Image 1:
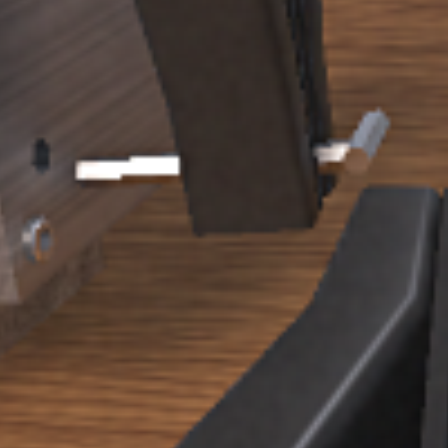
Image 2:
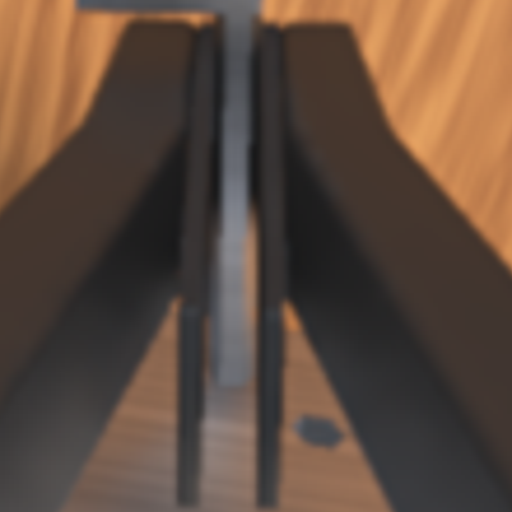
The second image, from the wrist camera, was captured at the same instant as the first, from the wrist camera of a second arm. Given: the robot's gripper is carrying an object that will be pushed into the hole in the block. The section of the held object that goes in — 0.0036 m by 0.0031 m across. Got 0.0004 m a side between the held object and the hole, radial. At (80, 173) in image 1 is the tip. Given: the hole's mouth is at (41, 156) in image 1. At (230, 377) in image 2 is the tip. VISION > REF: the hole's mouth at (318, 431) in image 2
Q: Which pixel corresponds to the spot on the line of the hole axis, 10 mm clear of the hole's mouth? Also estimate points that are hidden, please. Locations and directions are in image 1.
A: (117, 155)

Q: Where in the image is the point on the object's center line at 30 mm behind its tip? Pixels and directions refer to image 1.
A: (321, 157)

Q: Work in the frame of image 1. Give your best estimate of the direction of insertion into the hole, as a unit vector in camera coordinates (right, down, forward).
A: [-0.94, -0.02, 0.34]

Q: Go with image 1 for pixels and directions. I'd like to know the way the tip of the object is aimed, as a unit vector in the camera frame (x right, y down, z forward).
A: [-0.98, 0.05, 0.19]

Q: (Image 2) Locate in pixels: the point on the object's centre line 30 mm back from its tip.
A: (237, 48)

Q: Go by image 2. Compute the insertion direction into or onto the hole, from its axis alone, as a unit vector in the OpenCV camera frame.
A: [-0.16, 0.87, 0.47]

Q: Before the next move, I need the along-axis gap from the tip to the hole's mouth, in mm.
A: 0.4 mm

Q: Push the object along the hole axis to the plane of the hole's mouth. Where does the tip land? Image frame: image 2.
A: (229, 381)

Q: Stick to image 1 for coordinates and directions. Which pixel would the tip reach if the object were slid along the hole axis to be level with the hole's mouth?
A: (77, 173)

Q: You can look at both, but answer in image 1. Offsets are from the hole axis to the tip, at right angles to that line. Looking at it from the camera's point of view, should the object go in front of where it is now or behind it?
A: front

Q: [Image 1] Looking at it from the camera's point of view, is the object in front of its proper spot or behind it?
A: behind

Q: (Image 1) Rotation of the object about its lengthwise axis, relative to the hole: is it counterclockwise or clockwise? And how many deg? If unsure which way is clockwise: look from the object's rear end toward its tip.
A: Hard to tell from this view: somewhere between 10.0 deg clockwise and 24.0 deg counterclockwise. I'd look again from closer, or from another side.

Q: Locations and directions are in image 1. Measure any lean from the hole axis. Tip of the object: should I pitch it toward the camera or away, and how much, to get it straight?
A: Away, 9.1°

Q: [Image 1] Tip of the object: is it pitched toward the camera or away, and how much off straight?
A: Toward, 9.1°

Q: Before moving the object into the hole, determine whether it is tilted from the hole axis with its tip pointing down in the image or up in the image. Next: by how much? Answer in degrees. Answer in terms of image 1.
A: down, 3.1 deg

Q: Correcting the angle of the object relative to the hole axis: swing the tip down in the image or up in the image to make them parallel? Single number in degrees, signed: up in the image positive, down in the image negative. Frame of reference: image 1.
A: 3.1

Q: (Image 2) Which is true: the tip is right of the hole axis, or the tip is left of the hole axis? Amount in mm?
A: left, 8.0 mm
